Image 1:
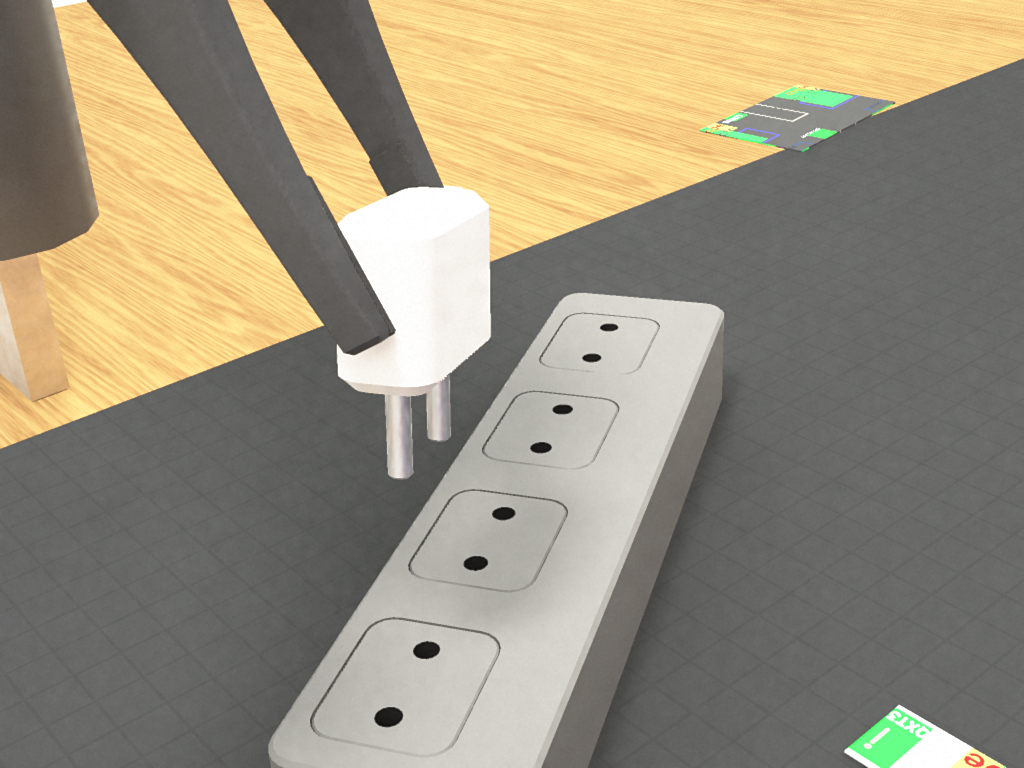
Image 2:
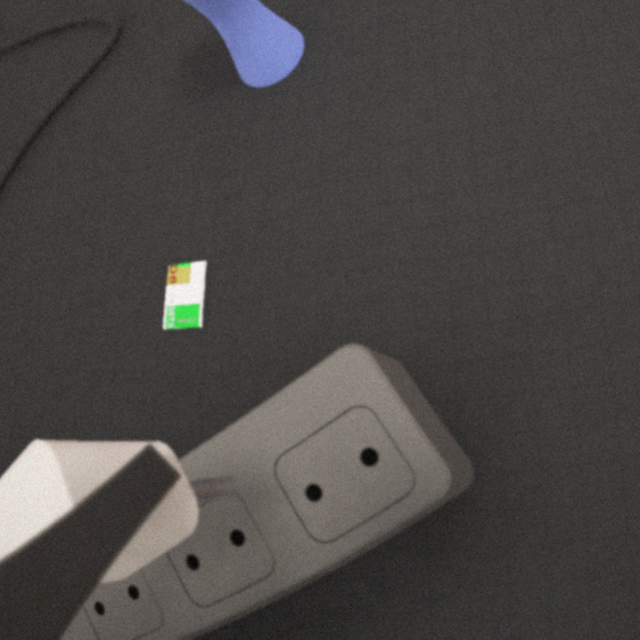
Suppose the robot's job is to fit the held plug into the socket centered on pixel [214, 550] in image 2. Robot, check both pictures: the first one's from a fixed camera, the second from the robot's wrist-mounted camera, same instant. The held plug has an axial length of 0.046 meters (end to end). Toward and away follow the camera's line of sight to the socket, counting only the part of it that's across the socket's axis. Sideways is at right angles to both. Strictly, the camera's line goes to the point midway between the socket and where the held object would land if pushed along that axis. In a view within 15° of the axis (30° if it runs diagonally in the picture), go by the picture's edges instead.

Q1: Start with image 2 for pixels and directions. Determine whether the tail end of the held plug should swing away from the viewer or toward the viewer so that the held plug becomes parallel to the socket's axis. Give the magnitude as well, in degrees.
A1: toward, 10°
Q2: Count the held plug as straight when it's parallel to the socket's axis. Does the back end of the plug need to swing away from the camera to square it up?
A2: No
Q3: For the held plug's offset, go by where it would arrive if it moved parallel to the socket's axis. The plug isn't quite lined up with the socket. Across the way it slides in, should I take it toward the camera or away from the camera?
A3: away
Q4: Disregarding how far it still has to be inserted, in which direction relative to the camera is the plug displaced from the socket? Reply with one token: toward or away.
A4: toward
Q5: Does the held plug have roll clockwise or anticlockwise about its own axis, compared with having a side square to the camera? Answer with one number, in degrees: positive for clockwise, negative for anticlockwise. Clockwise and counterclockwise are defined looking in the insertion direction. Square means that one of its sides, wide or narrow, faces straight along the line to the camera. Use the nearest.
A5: -19
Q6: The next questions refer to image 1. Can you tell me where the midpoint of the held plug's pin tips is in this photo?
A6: (420, 456)
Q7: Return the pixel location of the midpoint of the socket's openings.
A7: (490, 537)
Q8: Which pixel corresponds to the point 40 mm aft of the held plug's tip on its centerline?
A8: (414, 239)
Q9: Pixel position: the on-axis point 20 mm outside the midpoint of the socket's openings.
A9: (484, 459)
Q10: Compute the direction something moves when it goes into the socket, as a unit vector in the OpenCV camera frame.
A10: [0.05, 0.88, 0.48]
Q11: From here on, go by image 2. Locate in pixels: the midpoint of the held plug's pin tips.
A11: (206, 504)
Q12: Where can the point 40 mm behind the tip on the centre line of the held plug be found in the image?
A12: (39, 523)
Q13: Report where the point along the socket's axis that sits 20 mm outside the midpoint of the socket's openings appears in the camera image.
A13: (170, 557)
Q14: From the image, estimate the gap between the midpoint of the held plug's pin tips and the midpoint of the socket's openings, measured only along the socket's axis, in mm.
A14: 41.7 mm
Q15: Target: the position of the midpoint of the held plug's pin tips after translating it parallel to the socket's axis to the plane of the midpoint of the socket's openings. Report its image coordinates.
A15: (300, 497)
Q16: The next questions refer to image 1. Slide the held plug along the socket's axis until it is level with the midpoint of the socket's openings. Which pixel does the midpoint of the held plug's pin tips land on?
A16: (439, 637)
